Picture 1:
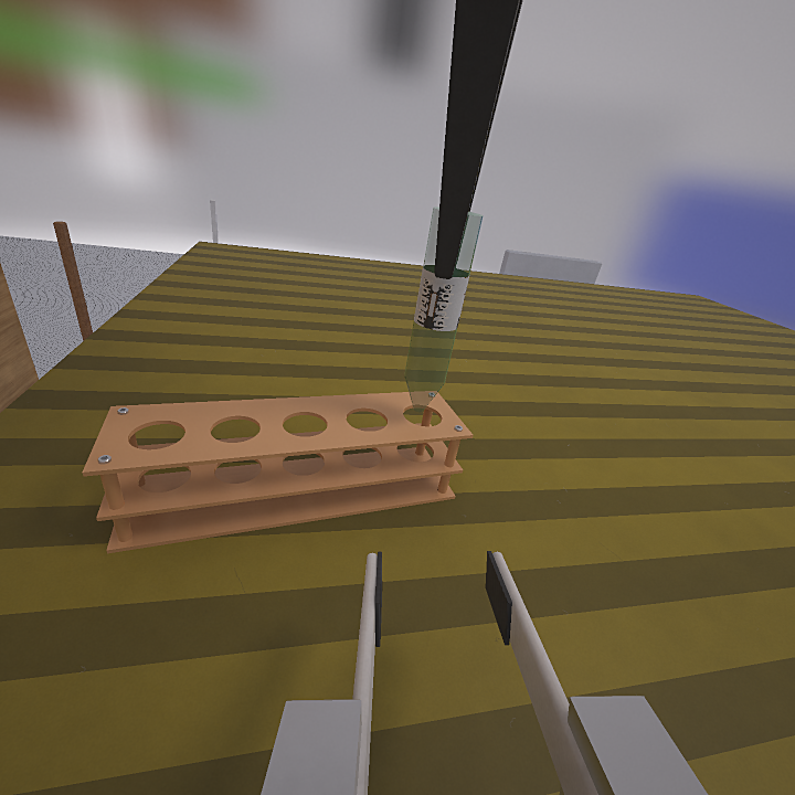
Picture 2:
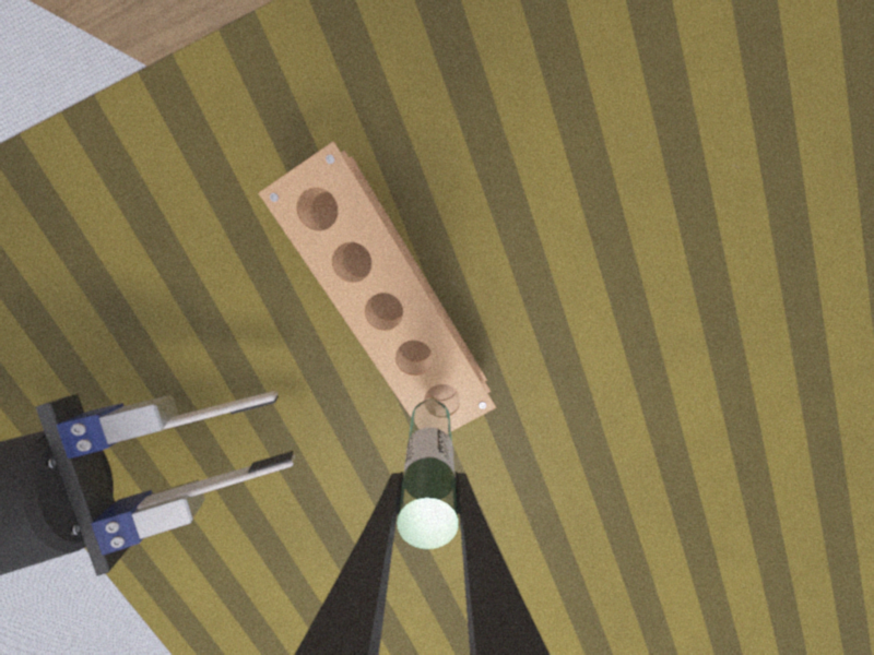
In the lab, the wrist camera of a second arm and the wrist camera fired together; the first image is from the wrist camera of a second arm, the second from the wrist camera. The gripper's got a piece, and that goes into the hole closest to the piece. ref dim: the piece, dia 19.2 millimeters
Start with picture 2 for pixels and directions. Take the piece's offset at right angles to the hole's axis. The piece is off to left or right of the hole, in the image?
Left

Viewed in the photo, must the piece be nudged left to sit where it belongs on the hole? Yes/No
No

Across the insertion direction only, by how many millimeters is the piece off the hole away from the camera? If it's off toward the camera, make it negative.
-2.3 mm

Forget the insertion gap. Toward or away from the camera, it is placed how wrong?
Too much toward the camera
